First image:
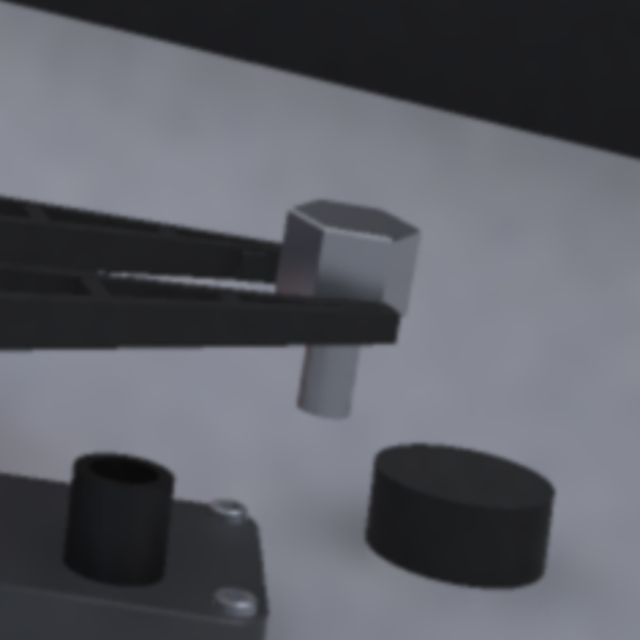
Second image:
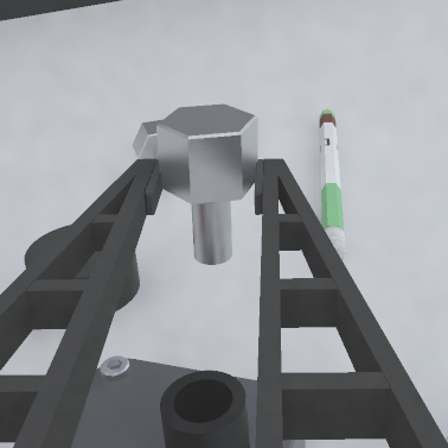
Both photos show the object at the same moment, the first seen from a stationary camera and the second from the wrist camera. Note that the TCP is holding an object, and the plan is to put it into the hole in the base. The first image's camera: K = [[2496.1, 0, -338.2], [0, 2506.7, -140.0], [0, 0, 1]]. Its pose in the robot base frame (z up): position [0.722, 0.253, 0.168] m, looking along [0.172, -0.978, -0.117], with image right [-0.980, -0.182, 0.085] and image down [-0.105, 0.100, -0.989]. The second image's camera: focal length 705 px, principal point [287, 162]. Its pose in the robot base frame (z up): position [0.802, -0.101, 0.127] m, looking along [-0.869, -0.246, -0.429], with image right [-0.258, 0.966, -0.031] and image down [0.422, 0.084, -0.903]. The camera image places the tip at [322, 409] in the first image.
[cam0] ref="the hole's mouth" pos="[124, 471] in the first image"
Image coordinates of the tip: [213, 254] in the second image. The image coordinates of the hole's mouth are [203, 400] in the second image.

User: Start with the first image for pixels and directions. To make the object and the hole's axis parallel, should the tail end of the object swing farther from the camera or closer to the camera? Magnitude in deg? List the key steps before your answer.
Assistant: If it were straight, the object would be seen about 73° from end-on
It's seen about 72° from end-on
Its tail end leans 73 - 72 = 1° closer to the camera, so its tip points farther from the camera
Final answer: farther, 1°

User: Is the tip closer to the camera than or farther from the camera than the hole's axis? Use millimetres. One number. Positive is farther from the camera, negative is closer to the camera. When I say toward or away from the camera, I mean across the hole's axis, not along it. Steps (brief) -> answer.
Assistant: The first image: tip at [322, 409], hole at [124, 471]
The second image: tip at [213, 254], hole at [203, 400]
Let g be the gap along the axis, d the offset away from the first image's camera, and s the offset to the right in the first image
s ≈ 30.0 mm
In the first image it looks 14.6 mm out along the axis: 0.94 g + 0.33 d - 0.01 s = 14.6
In the second image it looks 5.7 mm across the axis (right is positive): -0.87 d + 0.5 s = 5.7
Solving: g = 12.1 mm, d = 10.7 mm
Final answer: +10.7

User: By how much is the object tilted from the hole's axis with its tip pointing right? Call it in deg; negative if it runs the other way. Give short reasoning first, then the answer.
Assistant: Tip at [322, 409]
30 mm back along its center line: [352, 231]
If it were straight, that would be at [344, 228]
The difference has a component of 8.0 px right
At about 6.47 px/mm, that's 8.0 / 6.47 = 1.2 mm
Its tail end leans asin(1.2 / 30) = 2° that way, so its tip points left
Final answer: -2

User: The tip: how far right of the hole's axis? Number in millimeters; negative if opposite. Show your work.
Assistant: Tip at [322, 409], hole at [124, 471]
Gap along the axis ≈ 12.1 mm
Pushed straight in, it lands at [314, 481]
Its miss has a component of 190.3 px right
Scale that way ≈ 6.35 px/mm
Offset = 190.3 / 6.35 = 30.0 mm
Final answer: +30.0
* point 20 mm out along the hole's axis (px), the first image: [137, 351]
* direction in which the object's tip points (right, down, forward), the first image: [-0.12, 0.98, 0.15]
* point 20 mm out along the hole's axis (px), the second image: [194, 315]
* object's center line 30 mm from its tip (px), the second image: [208, 129]
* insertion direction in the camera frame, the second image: [0.03, 0.90, 0.43]
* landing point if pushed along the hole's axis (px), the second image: [217, 299]

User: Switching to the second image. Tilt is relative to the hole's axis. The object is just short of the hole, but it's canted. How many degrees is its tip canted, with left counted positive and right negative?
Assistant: +2°
